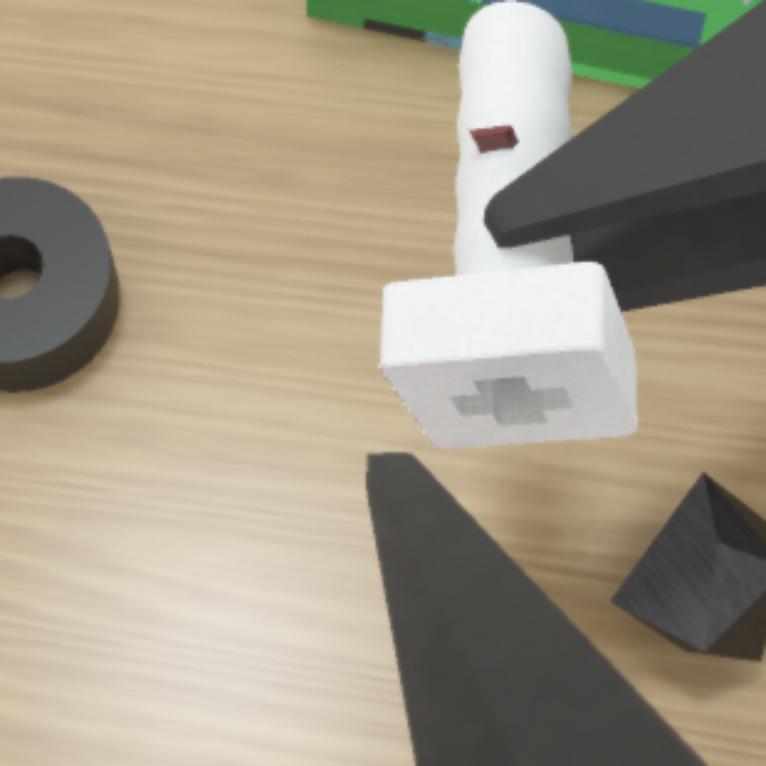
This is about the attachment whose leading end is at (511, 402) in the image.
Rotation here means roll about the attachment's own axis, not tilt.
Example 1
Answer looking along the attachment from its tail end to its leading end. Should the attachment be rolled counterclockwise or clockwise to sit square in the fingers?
Counterclockwise

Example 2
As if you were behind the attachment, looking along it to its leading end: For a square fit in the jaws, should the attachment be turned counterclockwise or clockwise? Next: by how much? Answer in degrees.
Counterclockwise, 18°
